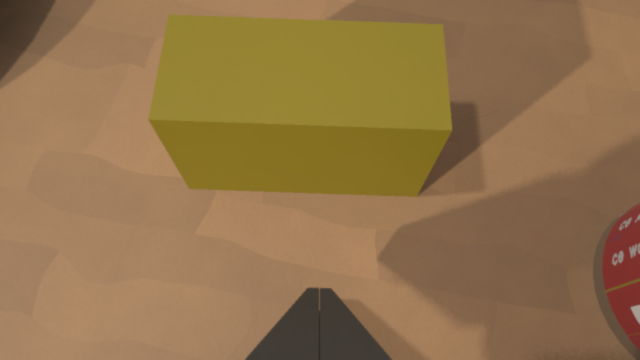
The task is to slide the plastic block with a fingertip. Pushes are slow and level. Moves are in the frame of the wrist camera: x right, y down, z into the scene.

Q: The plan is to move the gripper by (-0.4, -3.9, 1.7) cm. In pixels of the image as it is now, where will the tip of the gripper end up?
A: (304, 142)

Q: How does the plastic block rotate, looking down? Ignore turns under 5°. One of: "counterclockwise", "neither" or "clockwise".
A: neither

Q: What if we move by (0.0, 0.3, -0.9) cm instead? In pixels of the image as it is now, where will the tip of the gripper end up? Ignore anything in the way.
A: (319, 319)
